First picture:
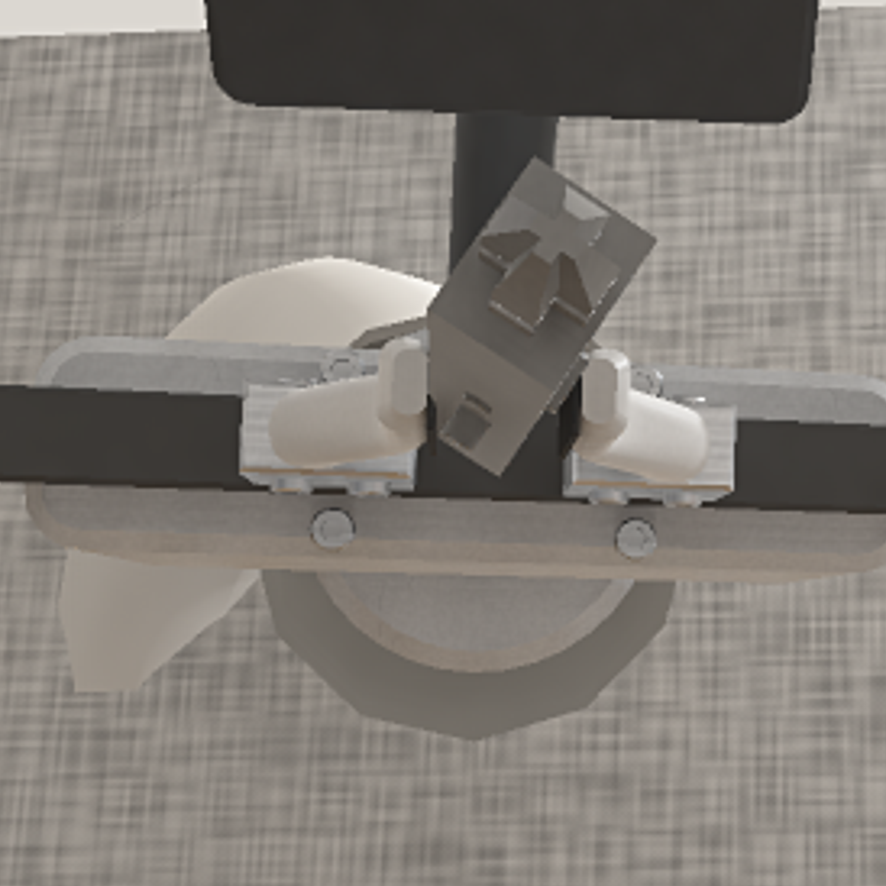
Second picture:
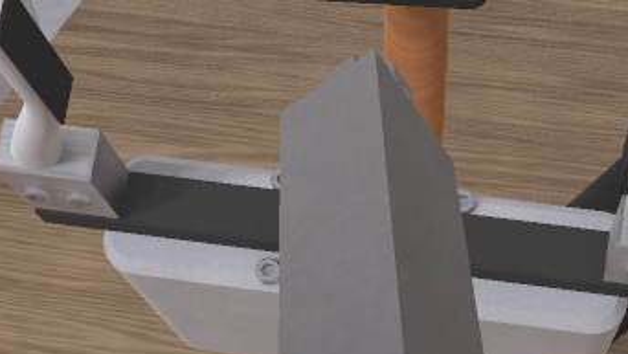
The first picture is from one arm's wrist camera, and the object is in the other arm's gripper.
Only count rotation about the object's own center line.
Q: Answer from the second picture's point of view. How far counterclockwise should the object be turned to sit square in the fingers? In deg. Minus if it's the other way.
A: -31
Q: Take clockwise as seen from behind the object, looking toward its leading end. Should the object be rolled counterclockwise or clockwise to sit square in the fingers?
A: clockwise
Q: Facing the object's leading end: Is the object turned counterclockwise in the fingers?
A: no
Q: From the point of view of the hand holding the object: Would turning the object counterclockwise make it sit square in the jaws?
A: no
